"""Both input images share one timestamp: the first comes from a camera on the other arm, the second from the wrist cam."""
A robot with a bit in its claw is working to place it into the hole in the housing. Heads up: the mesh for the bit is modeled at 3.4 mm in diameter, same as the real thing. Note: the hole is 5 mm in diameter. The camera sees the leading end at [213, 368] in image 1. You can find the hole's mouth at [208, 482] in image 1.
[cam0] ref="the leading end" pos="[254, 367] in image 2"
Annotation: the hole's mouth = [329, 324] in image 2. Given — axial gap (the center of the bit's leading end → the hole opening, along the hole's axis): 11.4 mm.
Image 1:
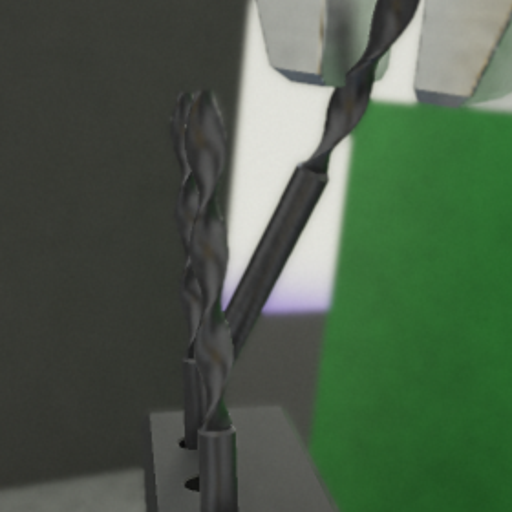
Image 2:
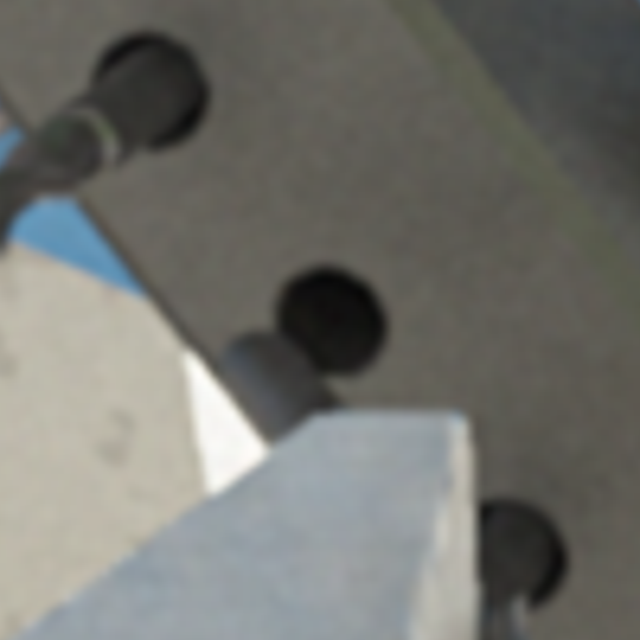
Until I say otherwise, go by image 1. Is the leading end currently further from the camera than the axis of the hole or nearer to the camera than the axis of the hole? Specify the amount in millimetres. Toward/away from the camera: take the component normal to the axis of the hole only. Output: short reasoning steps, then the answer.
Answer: Image 1: leading end at [213, 368], hole at [208, 482]
Image 2: leading end at [254, 367], hole at [329, 324]
Let g be the gap along the axis, d the offset away from image 1's camera, and s the offset to the right in image 1
s ≈ 1.0 mm
In image 1 it looks 11.2 mm out along the axis: 0.93 g + 0.37 d = 11.2
In image 2 it looks -1.2 mm across the axis (right is positive): -0.96 d + 0.29 s = -1.2
Solving: g = 11.4 mm, d = 1.6 mm
Final answer: 1.6 mm further

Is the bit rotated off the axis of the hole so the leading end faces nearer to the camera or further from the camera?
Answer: further
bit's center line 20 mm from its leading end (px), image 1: [302, 192]
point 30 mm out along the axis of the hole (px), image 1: [196, 177]
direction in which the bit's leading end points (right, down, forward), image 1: [-0.42, 0.75, 0.52]
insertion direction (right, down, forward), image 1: [0.02, 0.95, 0.33]
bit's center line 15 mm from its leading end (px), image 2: [359, 489]
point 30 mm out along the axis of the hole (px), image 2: [110, 583]
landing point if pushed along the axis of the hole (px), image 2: [327, 284]
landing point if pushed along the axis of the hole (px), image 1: [217, 476]
